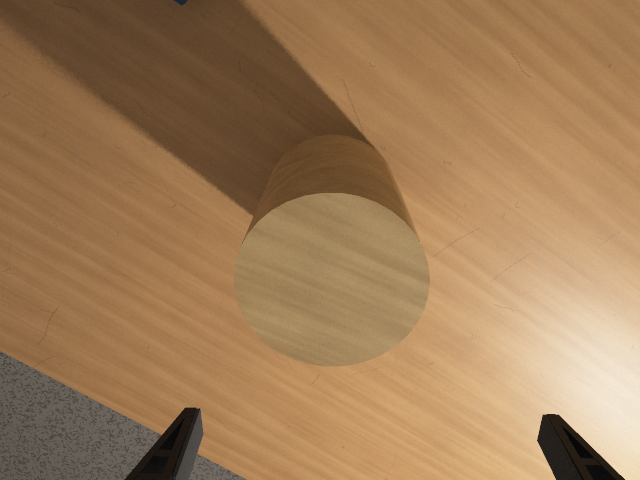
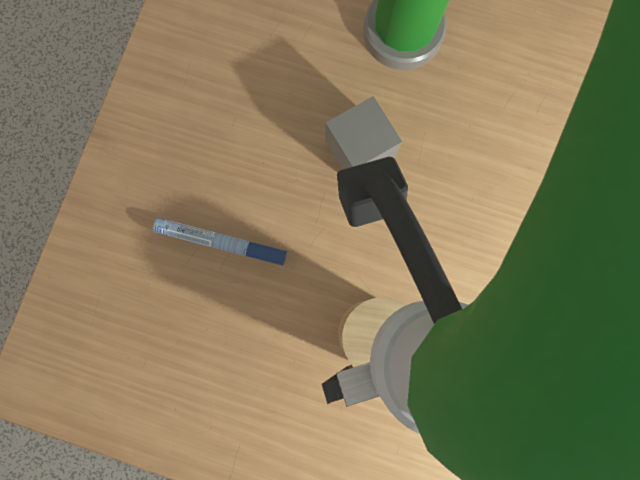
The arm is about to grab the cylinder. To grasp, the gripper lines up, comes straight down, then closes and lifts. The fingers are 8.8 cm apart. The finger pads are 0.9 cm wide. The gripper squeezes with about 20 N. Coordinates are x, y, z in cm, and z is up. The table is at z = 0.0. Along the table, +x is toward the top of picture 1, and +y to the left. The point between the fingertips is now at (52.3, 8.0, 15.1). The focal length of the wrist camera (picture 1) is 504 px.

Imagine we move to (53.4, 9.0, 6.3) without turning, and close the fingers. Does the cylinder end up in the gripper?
Yes

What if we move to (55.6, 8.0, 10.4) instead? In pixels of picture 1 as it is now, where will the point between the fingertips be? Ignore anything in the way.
(364, 239)

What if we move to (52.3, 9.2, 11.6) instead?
(324, 345)

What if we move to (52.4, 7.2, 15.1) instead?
(396, 420)

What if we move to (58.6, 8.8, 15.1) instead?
(342, 191)
